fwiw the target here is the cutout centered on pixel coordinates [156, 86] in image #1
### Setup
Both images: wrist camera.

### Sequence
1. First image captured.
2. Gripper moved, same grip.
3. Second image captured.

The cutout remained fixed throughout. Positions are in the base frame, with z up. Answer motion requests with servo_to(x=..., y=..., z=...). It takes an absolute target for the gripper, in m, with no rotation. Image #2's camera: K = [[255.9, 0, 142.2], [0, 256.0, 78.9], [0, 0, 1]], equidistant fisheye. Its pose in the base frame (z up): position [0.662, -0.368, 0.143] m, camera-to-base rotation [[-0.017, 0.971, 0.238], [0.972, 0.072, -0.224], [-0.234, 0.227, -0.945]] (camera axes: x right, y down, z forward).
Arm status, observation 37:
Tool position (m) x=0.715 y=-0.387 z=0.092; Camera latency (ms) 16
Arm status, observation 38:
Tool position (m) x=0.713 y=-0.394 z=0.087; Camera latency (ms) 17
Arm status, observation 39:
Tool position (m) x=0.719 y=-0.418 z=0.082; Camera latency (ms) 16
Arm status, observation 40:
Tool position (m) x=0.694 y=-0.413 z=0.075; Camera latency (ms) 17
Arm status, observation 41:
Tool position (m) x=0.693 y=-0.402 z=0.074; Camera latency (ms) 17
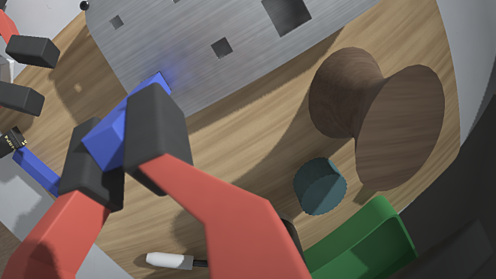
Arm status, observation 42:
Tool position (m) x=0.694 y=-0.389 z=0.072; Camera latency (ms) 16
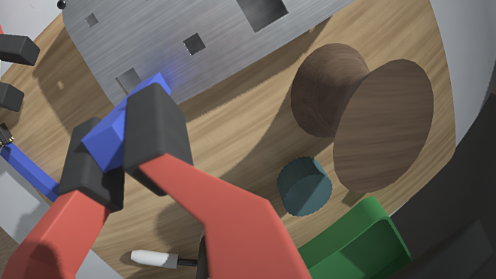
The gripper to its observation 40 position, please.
servo_to(x=0.694, y=-0.413, z=0.075)
